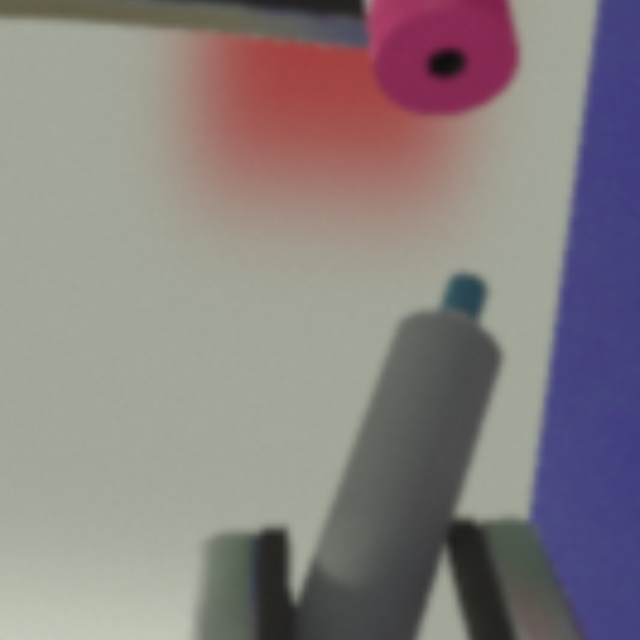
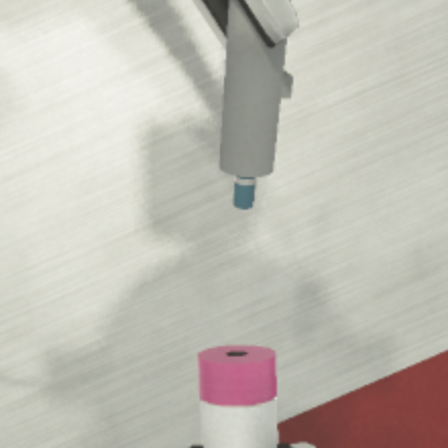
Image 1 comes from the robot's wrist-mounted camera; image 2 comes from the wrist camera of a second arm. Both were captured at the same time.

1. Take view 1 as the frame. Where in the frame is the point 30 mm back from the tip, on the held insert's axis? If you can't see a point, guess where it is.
(374, 567)

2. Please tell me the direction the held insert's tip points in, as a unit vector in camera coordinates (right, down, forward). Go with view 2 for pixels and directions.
[-0.05, 0.86, 0.51]

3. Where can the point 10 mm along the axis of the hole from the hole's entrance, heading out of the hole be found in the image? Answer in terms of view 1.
(458, 131)

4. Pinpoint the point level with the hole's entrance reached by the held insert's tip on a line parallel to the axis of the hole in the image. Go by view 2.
(247, 354)

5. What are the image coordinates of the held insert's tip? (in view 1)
(468, 286)

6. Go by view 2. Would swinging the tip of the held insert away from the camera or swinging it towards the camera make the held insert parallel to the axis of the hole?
towards

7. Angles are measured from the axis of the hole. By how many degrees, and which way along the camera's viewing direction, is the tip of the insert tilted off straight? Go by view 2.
21° away from the camera

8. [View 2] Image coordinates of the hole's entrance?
(236, 353)

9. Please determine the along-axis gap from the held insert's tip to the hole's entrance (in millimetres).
28.3 mm

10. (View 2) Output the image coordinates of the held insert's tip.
(243, 205)

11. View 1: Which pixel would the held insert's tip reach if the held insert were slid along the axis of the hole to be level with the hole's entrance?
(435, 77)

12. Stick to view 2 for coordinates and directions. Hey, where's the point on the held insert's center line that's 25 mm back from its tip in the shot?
(254, 64)

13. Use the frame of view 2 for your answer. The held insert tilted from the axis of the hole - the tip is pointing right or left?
left

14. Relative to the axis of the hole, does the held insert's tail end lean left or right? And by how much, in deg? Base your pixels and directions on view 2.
right, 6°

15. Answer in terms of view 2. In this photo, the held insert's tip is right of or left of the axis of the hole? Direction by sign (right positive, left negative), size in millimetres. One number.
2.0

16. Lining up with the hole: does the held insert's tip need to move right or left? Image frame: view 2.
left

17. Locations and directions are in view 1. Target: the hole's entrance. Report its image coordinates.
(446, 63)

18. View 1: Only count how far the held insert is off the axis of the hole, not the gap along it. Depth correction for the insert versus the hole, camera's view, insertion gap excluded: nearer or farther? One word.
nearer

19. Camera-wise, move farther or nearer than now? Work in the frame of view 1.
Nearer
